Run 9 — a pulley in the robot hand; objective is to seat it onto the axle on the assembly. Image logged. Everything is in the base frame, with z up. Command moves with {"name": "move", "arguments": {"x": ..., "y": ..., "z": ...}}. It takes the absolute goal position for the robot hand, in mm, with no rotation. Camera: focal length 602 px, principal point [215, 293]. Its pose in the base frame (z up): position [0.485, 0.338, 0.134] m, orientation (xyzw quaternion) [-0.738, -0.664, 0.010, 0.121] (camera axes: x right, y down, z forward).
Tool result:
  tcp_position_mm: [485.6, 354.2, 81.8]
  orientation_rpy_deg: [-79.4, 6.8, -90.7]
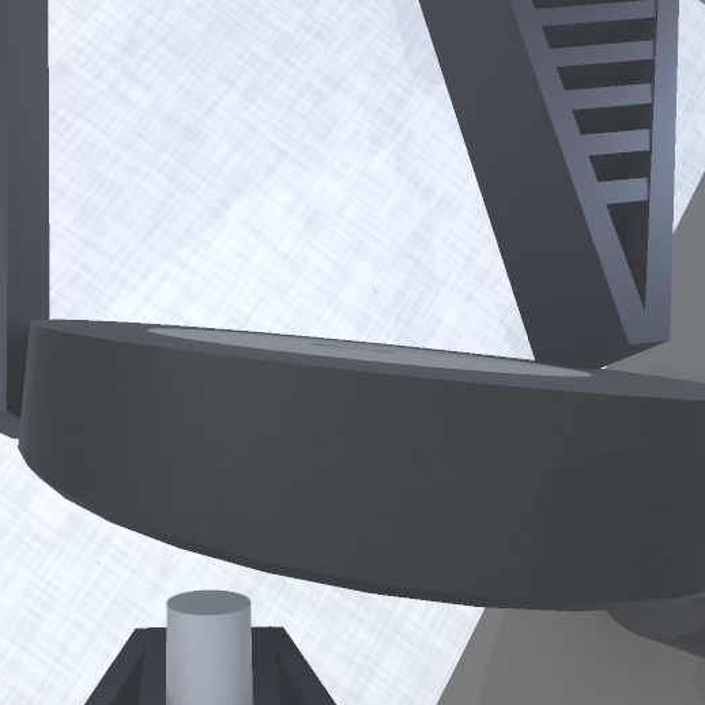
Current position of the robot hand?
[485.6, 354.2, 81.8]
